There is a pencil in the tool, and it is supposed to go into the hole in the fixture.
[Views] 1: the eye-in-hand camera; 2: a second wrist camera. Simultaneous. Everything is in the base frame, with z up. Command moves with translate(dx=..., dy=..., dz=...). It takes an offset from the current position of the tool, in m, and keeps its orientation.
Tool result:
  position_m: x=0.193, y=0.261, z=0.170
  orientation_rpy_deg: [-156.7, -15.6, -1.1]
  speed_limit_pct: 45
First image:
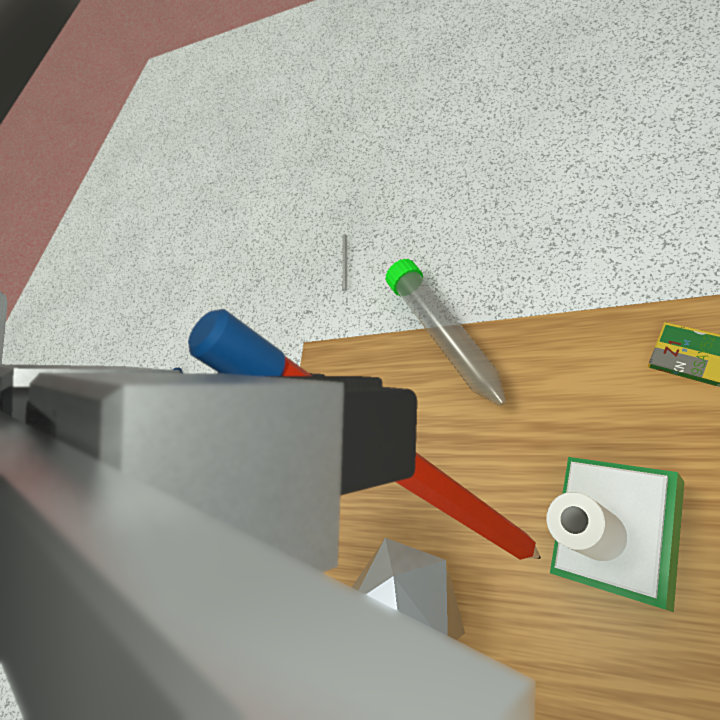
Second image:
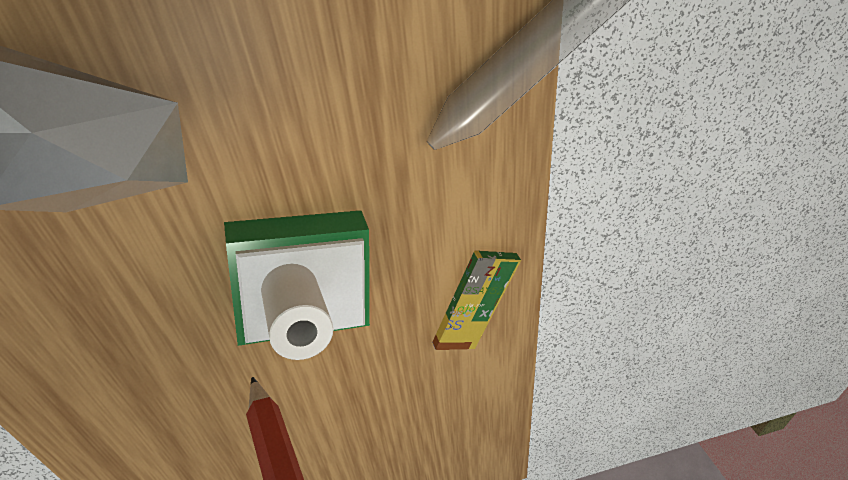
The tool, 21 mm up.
translate(dx=0.000, dy=0.000, dz=0.021)
